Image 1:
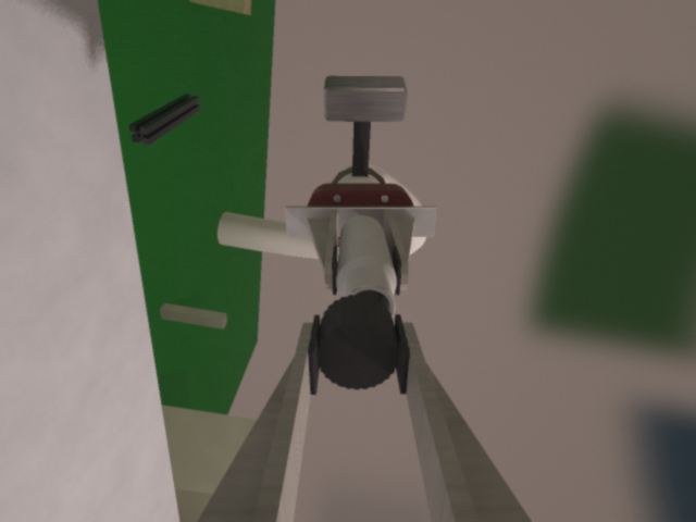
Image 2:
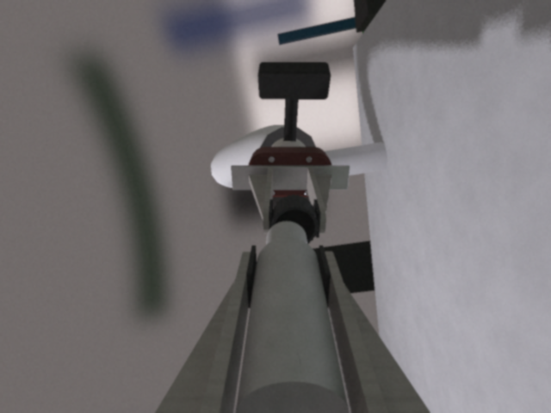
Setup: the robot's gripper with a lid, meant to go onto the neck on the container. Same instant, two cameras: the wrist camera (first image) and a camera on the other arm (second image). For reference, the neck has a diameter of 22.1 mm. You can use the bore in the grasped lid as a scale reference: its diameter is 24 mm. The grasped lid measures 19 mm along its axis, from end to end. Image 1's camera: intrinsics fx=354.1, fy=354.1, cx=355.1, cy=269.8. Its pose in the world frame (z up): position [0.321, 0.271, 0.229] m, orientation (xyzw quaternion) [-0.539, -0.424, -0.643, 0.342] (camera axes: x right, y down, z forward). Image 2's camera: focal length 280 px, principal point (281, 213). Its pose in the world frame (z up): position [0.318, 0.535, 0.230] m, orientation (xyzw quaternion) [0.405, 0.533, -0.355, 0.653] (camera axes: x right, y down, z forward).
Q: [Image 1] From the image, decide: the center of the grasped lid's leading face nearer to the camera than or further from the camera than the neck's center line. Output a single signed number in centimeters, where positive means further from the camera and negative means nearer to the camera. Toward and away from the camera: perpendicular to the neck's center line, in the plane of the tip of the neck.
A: -0.05

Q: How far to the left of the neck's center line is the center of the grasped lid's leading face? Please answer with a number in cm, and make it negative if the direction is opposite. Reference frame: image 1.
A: 0.52

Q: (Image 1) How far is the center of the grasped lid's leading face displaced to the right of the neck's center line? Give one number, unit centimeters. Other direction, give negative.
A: -0.52

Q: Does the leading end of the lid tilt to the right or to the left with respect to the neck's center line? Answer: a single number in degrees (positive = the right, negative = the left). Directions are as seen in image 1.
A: 0
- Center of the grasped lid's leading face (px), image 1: (357, 326)
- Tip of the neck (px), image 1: (369, 309)
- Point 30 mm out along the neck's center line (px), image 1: (373, 354)
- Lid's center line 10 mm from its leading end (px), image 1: (357, 341)
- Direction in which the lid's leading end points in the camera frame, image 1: [-0.02, -0.40, 0.92]
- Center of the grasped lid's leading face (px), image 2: (294, 227)
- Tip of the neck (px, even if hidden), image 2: (286, 238)
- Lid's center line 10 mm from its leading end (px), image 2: (294, 220)
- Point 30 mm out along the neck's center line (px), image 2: (285, 216)
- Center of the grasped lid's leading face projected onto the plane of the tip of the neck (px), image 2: (295, 238)
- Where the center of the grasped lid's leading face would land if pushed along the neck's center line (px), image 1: (356, 309)
